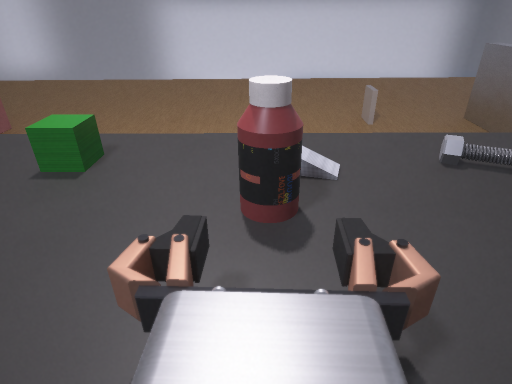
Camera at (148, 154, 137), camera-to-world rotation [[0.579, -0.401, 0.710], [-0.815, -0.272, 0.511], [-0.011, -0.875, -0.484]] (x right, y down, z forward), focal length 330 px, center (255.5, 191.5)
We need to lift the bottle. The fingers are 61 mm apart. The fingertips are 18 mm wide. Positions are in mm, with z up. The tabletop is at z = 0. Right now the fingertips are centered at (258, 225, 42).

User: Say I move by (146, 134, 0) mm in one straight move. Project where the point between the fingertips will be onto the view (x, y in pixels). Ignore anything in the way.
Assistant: (238, 116)

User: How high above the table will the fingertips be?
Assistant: 42 mm

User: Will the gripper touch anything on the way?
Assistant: Yes

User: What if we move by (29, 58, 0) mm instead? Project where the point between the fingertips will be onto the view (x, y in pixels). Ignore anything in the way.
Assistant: (218, 179)

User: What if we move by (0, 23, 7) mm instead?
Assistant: (233, 206)
